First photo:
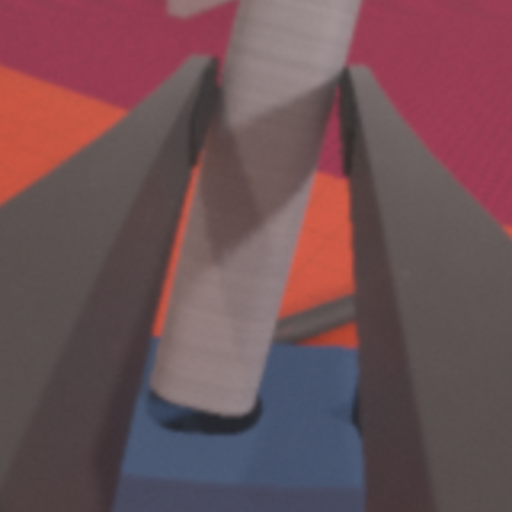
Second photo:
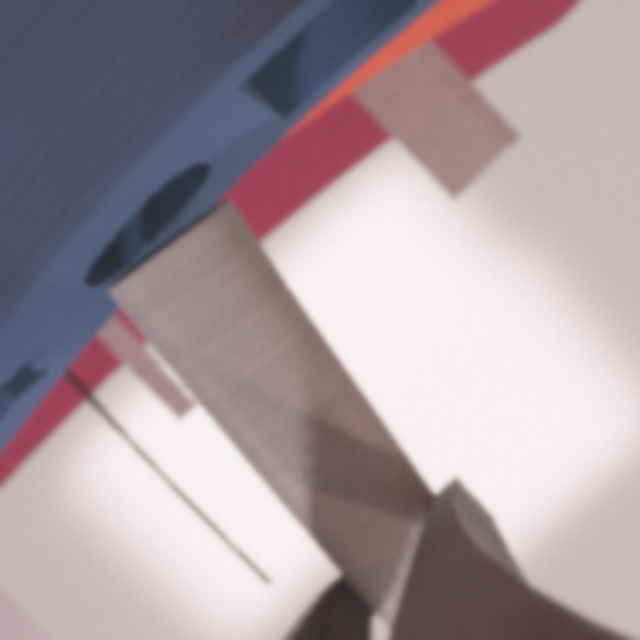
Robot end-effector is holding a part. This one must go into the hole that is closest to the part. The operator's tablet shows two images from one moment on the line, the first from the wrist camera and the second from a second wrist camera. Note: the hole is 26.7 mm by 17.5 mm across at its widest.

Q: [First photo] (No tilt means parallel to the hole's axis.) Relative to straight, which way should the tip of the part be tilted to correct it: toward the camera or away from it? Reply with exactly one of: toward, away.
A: away
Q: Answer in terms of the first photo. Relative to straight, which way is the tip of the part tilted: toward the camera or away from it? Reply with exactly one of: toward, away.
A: toward
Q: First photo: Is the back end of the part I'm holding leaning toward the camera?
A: No.
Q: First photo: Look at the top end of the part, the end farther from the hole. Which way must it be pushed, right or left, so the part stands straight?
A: Left
